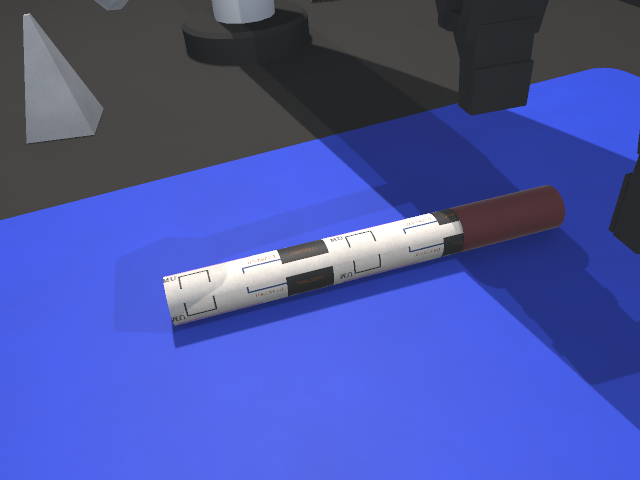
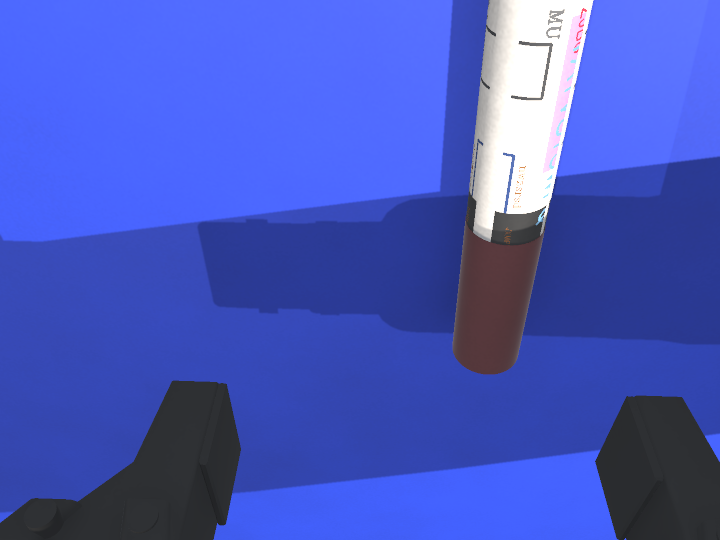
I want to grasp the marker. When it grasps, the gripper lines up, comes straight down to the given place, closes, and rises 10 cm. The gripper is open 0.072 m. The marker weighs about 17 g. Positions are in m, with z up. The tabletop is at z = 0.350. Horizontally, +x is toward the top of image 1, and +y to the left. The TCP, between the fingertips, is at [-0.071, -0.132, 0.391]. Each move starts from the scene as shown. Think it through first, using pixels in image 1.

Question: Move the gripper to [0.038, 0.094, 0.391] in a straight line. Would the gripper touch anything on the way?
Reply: Path of the gripper's tip: [559, 157] to [0, 71]
Height above the table: 0.041 m to 0.041 m
After 0.210 m, a finger hits the steel pyramid at [49, 53].
Answer: Yes

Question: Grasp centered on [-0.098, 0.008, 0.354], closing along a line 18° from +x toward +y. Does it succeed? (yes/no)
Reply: Open fingertips: [112, 260] and [118, 420]
Their height above the table: 0.004 m
Way in: clear.
Between the pads: nothing. They close 0.007 m to the side of it.
Answer: no

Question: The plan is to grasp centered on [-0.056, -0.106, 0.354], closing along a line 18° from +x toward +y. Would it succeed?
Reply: Open fingertips: [413, 184] and [512, 293]
Their height above the table: 0.004 m
Way in: clear.
The fingers overlap it by 0.012 m from their tips.
Width at the pads: 0.016 m
Once gripped, the pads press on it head-on.
Weight: about 17 g
Center of mass: [374, 250], 0.032 m horizontally from the middle of where it's gripped
The pads can hold that.
Answer: Yes

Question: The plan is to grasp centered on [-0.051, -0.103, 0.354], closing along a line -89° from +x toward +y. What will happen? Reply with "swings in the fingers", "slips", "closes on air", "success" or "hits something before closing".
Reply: Open fingertips: [348, 229] and [541, 218]
Their height above the table: 0.004 m
Way in: a finger hits the marker at [550, 189].
Answer: hits something before closing
